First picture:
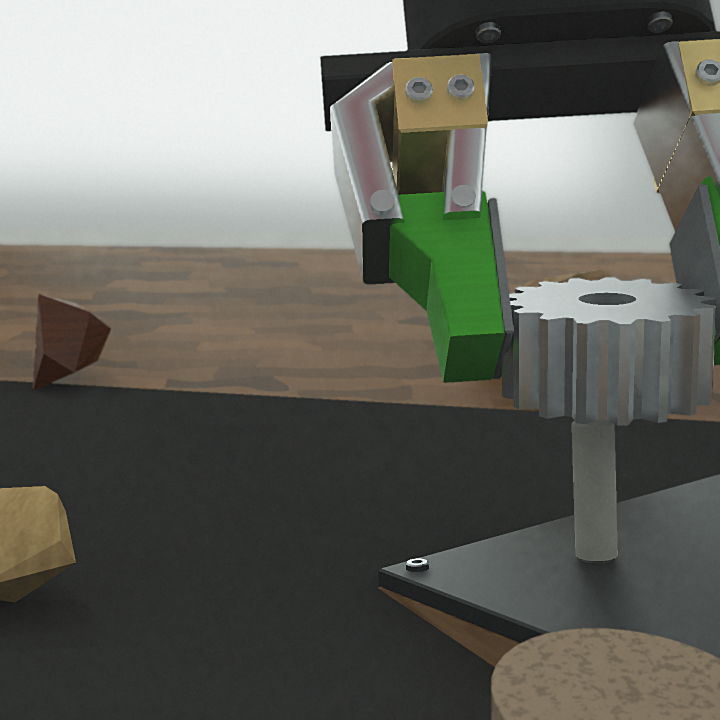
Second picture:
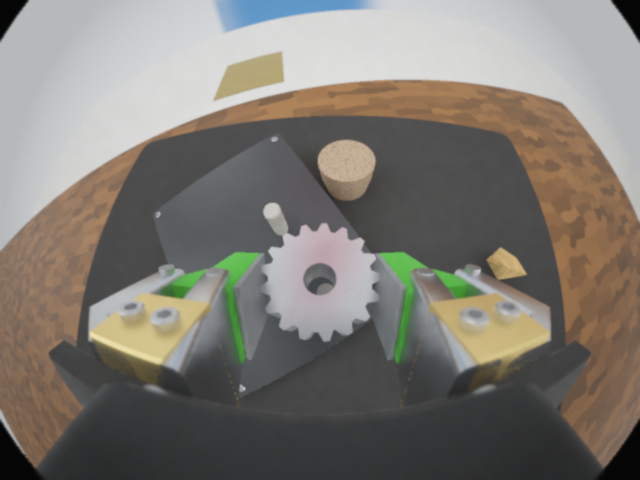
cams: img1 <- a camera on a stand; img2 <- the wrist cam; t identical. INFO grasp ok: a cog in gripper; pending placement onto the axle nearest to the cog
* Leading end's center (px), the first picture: (605, 391)
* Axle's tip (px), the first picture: (592, 419)
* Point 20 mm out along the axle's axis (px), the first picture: (589, 315)
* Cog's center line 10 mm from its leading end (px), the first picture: (606, 341)
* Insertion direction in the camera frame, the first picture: [0.05, 0.99, 0.13]
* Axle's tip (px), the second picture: (326, 292)
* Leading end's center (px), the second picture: (320, 289)
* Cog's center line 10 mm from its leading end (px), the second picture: (320, 284)
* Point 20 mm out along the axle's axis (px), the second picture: (327, 290)
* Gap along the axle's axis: 5 mm
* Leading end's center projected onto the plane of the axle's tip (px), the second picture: (320, 290)
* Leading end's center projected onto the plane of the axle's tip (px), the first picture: (605, 419)
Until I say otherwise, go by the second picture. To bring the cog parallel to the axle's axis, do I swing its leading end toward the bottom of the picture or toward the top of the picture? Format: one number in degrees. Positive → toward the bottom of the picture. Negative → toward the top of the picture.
-8
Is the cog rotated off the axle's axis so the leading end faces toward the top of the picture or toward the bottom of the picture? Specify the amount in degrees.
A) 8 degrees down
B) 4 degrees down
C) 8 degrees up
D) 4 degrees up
A
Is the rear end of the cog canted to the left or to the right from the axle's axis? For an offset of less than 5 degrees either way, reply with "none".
none
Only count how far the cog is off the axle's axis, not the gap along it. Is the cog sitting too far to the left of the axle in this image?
Yes
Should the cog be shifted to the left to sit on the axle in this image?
No
